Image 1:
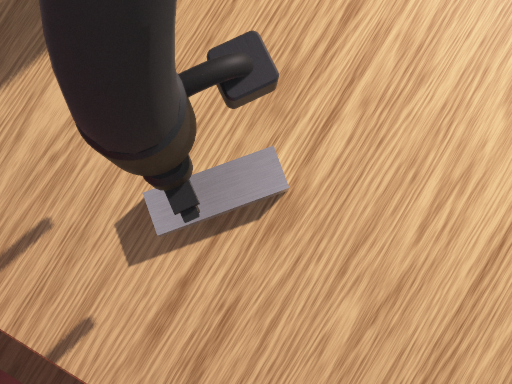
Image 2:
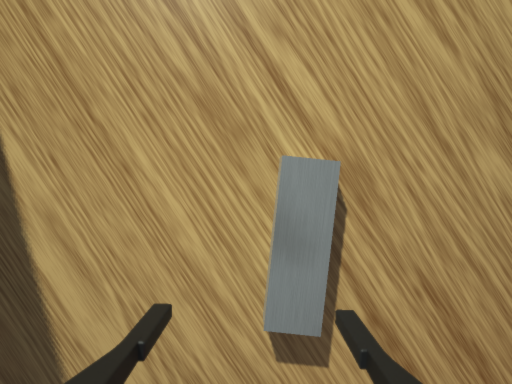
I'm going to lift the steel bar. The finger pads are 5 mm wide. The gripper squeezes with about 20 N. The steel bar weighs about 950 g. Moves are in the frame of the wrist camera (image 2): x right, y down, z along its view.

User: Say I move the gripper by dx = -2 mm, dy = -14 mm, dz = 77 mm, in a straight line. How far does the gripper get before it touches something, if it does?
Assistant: About 59 mm

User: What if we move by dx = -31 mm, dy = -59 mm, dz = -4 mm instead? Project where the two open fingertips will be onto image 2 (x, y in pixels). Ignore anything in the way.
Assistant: (104, 193) and (272, 198)

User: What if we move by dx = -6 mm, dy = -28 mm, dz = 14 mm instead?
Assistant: (167, 249) and (316, 254)

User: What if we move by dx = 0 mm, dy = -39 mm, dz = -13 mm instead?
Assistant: (163, 237) and (343, 243)

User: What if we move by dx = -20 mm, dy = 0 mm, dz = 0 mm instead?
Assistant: (132, 311) and (295, 316)

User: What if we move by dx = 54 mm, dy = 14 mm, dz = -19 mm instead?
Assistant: (283, 362) and (471, 368)

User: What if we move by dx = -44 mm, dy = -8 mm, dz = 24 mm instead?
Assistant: (107, 279) and (247, 284)

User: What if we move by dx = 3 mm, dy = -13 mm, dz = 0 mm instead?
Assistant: (178, 285) and (341, 290)

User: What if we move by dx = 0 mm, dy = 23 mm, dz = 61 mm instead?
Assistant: (196, 308) and (311, 312)
